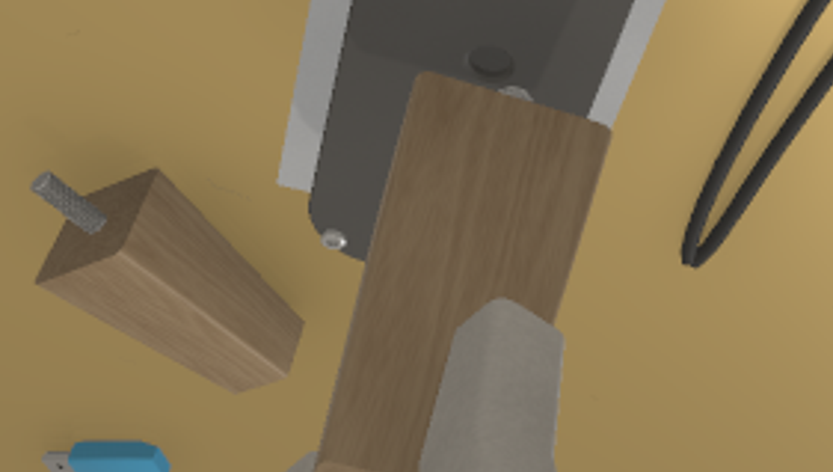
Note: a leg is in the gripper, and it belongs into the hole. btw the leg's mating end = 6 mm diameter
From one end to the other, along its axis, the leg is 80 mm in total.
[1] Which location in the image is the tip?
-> (514, 100)

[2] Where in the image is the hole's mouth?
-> (489, 64)

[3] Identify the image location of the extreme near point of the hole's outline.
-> (492, 49)

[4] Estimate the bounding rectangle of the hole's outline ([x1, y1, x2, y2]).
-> [467, 48, 510, 80]

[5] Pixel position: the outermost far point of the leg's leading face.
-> (510, 114)

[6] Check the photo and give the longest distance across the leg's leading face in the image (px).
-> 38 px

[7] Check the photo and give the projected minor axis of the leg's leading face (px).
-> 29 px

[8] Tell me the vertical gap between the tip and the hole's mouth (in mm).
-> 4.3 mm

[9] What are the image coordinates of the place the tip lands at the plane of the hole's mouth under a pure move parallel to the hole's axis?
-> (517, 81)

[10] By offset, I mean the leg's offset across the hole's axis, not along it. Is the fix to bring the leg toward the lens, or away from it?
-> Toward the lens, 2.4 mm.

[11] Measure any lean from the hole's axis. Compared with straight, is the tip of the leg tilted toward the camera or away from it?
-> The tip is tilted 8° away from the camera.

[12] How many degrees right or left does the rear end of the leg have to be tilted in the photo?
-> 2° right.

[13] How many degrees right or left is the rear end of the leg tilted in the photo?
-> 2° left.

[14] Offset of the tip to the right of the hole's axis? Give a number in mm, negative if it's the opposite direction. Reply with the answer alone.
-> +4.9

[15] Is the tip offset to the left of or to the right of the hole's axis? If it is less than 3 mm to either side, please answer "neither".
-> right

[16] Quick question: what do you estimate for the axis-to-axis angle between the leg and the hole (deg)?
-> 8 degrees
